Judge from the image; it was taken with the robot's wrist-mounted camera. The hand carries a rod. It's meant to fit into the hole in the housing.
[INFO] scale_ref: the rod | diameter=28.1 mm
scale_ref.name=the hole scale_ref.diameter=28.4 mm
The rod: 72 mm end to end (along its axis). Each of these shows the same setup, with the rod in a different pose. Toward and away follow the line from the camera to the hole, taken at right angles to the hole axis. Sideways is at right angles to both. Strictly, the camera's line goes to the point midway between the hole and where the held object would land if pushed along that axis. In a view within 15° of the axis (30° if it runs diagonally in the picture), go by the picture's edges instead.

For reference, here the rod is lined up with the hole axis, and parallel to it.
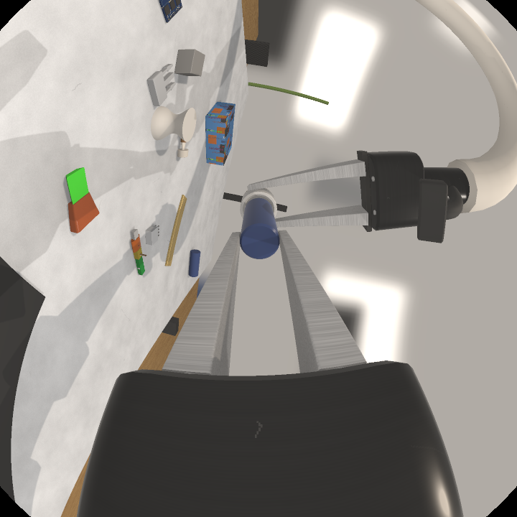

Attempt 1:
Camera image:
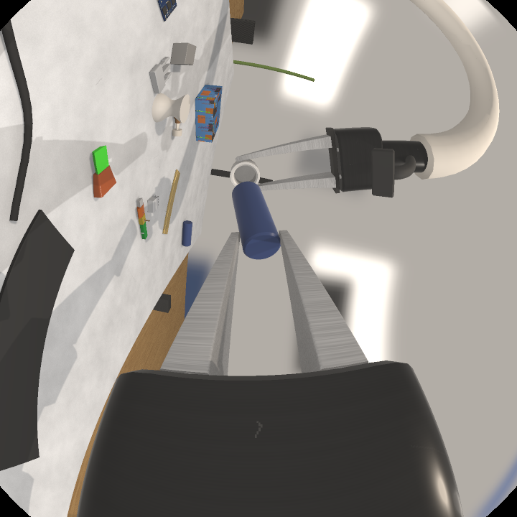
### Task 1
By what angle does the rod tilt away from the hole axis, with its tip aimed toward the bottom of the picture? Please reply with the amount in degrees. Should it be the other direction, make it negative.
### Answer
-13
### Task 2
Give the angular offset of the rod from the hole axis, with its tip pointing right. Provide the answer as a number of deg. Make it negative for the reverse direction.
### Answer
-7
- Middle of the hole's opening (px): (244, 176)

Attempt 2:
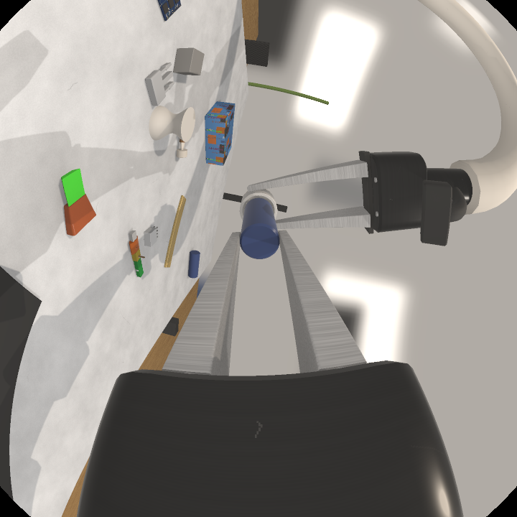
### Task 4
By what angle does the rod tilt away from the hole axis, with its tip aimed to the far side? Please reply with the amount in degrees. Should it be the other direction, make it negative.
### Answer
0
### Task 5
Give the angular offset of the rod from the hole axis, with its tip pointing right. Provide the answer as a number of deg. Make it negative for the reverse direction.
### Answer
0
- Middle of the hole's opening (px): (258, 211)

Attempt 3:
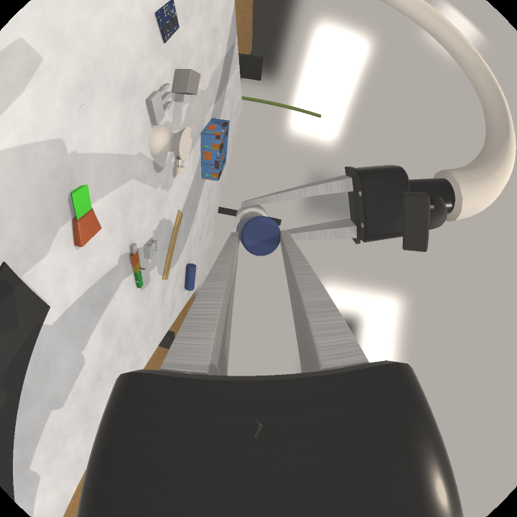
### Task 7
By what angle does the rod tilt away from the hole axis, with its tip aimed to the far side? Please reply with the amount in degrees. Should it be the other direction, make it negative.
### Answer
+16
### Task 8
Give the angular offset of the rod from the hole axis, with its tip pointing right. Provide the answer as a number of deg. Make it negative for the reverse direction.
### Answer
-7
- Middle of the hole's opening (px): (251, 225)

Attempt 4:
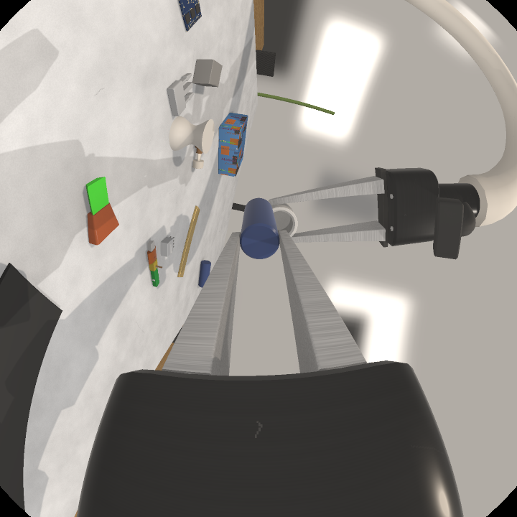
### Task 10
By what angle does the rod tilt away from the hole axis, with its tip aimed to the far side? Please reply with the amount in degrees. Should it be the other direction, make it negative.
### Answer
-3
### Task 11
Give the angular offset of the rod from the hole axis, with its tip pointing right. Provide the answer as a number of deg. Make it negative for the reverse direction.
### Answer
-1
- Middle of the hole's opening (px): (279, 224)

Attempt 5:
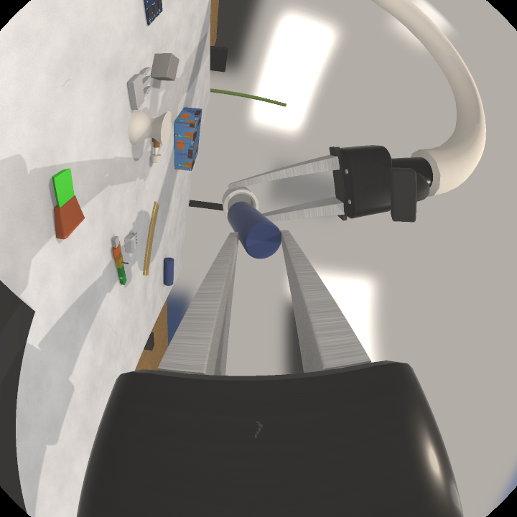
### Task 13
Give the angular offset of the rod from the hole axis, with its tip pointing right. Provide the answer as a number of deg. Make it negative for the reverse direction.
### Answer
-6
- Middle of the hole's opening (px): (240, 207)

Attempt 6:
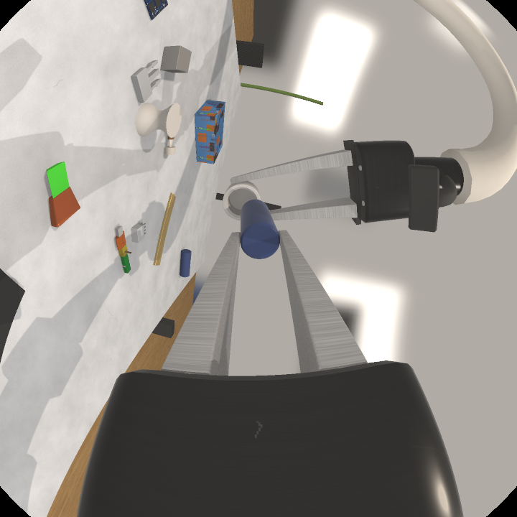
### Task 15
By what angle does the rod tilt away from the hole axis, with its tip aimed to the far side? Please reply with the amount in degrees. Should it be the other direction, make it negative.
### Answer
+1
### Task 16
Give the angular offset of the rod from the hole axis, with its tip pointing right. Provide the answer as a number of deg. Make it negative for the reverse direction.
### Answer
-2
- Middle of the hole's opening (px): (241, 202)
